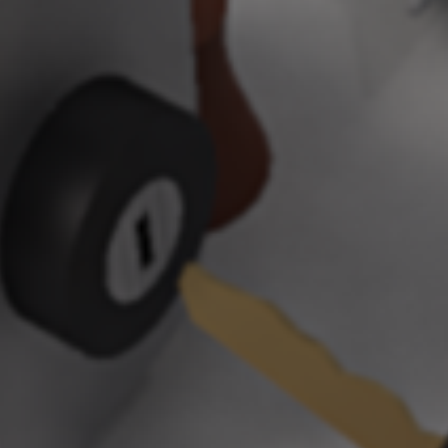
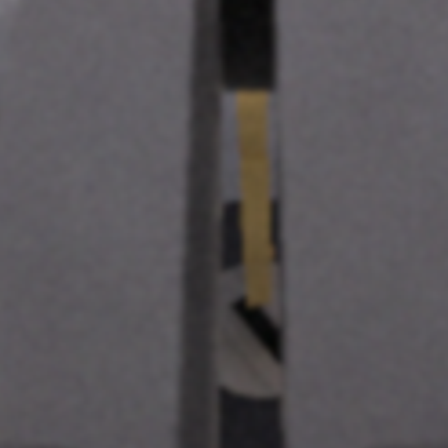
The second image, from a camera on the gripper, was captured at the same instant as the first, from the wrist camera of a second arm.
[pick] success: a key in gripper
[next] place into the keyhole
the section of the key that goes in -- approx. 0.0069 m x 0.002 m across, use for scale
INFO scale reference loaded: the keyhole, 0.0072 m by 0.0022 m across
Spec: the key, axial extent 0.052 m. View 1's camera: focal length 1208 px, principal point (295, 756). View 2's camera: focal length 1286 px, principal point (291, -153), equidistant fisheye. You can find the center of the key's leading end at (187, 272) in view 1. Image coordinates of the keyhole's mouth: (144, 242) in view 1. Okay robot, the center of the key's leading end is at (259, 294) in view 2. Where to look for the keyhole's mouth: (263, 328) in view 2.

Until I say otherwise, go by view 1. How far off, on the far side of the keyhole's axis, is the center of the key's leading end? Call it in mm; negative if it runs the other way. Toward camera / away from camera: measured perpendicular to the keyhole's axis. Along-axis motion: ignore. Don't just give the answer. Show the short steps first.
View 1: tip at (187, 272), keyhole at (144, 242)
View 2: tip at (259, 294), keyhole at (263, 328)
Let g be the gap along the axis, d the offset away from view 1's camera, and s the offset downward in view 1
s ≈ 0.6 mm
In view 1 it looks 5.2 mm out along the axis: 0.89 g + 0.46 d = 5.2
In view 2 it looks -0.4 mm across the axis (right is positive): -0.96 d + 0.29 s = -0.4
Solving: g = 5.5 mm, d = 0.6 mm
So: 0.6
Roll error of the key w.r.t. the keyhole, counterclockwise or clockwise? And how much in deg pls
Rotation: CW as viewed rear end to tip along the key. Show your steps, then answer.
Across its tip, its midline runs from (183, 281) to (191, 263)
Matched to the keyhole, that would run from (186, 279) to (187, 266)
So it's rolled about 36° clockwise
So: 36° clockwise
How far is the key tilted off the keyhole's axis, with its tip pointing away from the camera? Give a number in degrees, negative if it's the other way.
-4
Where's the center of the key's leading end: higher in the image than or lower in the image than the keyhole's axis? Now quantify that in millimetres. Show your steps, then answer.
Tip at (187, 272), keyhole at (144, 242)
Gap along the axis ≈ 5.5 mm
Pushed straight in, it lands at (144, 248)
Its miss has a component of 5.9 px down in the image
Scale that way ≈ 10.03 px/mm
Offset = 5.9 / 10.03 = 0.6 mm
So: 0.6 mm lower
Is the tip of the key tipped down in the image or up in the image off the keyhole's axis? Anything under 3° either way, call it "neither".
Up
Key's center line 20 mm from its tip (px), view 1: (338, 387)
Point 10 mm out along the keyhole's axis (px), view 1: (222, 286)
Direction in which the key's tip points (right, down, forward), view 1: [-0.78, -0.62, 0.07]
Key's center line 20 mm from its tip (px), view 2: (254, 142)
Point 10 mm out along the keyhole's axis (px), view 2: (264, 280)
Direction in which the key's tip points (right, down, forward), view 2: [0.00, 0.80, 0.60]
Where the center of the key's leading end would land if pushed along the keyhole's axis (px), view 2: (258, 320)
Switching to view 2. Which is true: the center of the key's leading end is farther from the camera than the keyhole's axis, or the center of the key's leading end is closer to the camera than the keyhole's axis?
Farther
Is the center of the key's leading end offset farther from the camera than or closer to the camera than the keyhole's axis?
Farther
